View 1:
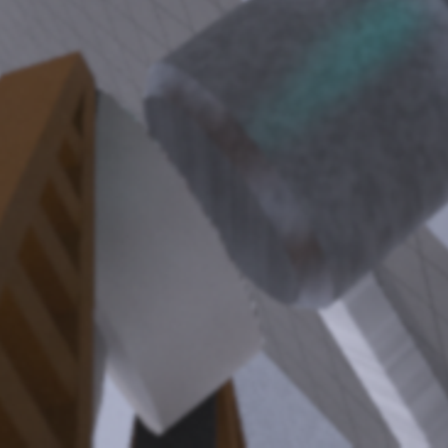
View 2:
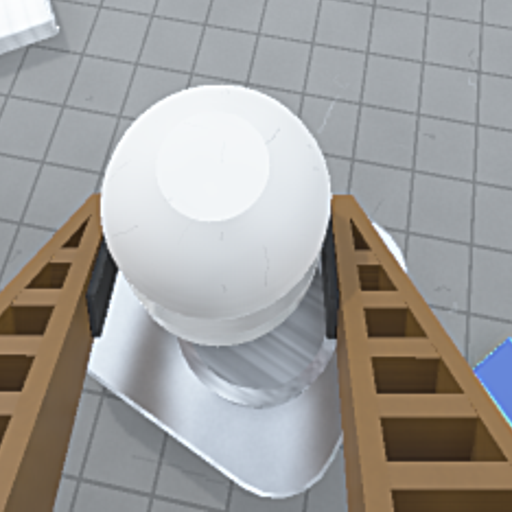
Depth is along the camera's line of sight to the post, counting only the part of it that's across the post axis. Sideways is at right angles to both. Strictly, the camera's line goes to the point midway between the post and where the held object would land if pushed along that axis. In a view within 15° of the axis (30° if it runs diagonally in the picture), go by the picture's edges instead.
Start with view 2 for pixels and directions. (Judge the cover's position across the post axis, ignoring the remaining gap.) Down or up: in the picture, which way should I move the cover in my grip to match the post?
down
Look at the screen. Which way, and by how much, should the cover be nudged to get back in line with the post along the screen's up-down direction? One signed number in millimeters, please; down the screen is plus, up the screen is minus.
+9.3 mm
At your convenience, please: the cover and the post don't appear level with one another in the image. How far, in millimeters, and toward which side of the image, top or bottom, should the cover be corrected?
Toward the bottom, 9.3 mm
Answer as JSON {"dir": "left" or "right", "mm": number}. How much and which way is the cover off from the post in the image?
{"dir": "left", "mm": 5.6}
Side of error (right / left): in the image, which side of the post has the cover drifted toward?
Left
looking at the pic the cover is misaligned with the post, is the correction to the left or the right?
to the right
